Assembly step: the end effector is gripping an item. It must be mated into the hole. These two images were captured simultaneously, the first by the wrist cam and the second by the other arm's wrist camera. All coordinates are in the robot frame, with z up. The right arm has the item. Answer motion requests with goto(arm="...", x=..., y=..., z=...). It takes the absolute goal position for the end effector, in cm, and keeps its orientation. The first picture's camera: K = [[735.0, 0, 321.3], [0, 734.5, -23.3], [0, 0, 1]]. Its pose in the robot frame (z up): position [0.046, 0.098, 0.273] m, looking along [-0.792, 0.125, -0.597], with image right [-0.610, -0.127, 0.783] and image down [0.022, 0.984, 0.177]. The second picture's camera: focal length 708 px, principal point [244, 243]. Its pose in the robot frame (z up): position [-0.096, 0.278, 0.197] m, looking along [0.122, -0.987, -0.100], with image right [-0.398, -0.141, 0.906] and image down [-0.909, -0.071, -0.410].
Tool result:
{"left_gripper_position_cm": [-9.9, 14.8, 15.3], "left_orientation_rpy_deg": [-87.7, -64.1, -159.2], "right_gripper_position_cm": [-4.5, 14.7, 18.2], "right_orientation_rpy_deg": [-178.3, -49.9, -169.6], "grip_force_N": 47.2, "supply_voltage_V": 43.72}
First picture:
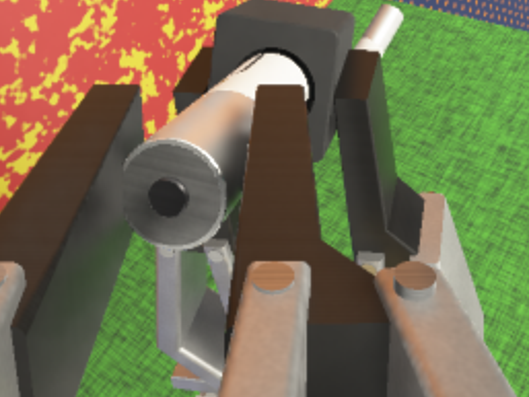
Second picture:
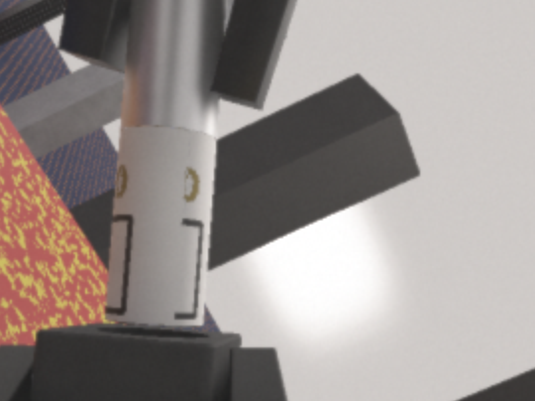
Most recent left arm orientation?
[-87.7, -64.1, -159.2]
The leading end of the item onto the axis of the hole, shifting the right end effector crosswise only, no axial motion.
goto(arm="right", x=-4.5, y=14.7, z=18.2)
